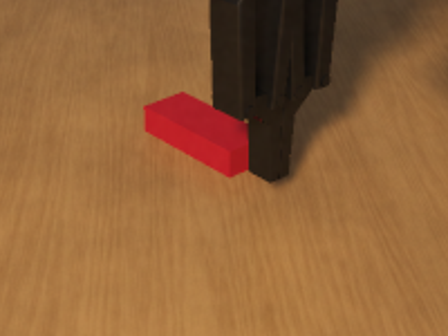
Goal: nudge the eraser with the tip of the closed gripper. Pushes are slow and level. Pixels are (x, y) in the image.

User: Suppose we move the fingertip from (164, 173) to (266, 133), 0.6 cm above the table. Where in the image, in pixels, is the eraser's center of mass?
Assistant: (205, 132)

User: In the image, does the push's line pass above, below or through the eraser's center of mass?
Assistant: Below it

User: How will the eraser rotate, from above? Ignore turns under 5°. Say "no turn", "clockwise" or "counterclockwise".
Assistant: counterclockwise
